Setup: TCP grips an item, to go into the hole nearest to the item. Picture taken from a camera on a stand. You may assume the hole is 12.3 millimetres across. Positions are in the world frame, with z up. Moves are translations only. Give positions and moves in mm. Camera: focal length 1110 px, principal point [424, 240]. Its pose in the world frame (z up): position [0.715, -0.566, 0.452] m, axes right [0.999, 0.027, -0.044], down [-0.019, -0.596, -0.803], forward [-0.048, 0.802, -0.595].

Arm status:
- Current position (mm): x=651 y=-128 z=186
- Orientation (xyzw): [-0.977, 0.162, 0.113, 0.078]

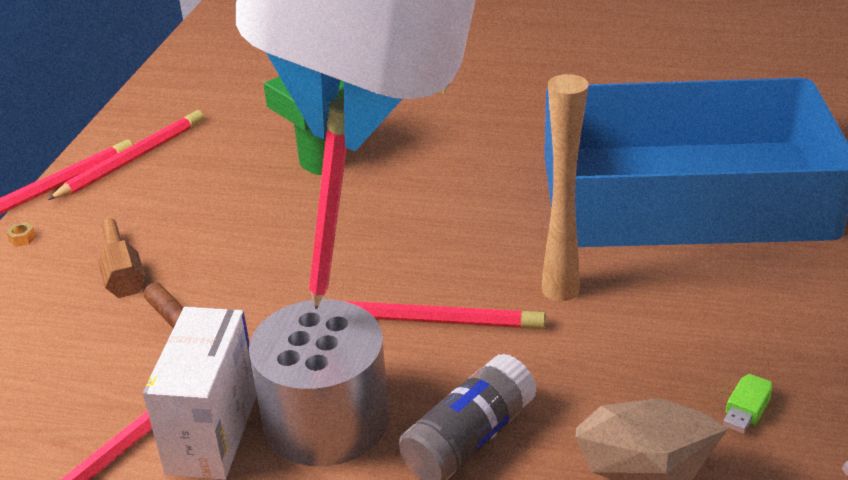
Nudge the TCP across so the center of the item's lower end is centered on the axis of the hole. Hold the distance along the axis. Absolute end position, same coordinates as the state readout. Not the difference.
x=647 y=-129 z=186
